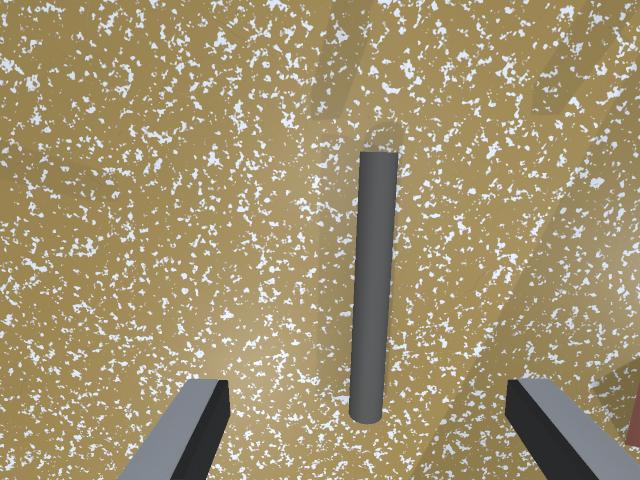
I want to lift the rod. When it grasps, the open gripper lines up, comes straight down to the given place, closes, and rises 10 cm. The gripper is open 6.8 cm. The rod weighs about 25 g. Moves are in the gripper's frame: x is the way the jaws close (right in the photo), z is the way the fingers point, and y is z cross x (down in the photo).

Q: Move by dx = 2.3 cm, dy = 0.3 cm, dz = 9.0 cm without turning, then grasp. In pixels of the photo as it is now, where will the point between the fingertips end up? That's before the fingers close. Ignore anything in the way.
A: (399, 288)

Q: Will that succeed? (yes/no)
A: yes

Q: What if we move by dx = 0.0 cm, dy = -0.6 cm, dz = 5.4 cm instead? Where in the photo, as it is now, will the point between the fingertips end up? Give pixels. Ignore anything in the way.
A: (354, 296)

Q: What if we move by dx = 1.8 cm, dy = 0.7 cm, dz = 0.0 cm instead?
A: (437, 423)

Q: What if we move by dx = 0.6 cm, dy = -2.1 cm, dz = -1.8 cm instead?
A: (404, 356)
